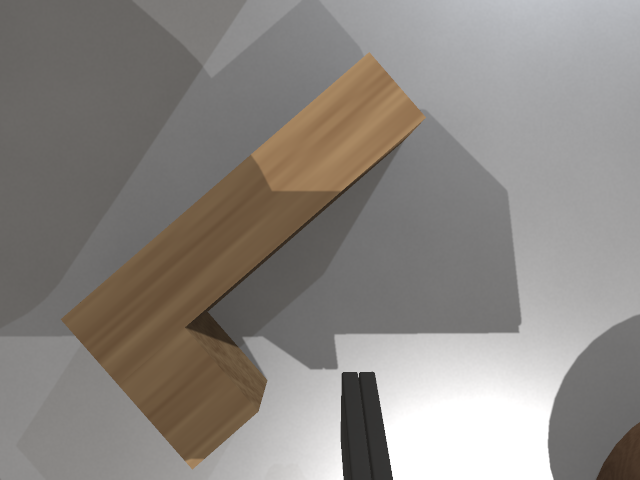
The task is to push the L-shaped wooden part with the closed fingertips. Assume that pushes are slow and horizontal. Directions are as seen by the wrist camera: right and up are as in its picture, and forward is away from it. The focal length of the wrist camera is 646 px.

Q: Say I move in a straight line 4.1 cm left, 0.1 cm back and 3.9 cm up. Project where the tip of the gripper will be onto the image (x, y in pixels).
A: [155, 213]

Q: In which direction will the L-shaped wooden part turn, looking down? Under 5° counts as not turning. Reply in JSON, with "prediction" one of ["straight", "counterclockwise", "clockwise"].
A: {"prediction": "clockwise"}

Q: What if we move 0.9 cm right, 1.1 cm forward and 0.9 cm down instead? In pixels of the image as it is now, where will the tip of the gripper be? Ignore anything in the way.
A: [395, 434]

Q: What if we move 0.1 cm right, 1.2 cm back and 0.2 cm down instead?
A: [368, 432]

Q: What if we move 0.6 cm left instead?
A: [329, 404]
